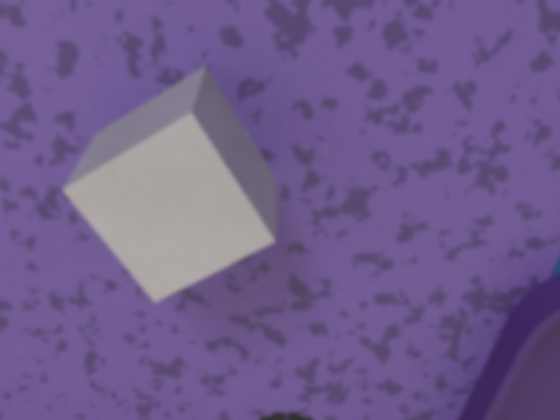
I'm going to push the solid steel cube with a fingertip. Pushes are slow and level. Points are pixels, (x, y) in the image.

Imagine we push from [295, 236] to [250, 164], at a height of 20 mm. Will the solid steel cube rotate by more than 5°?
Yes.
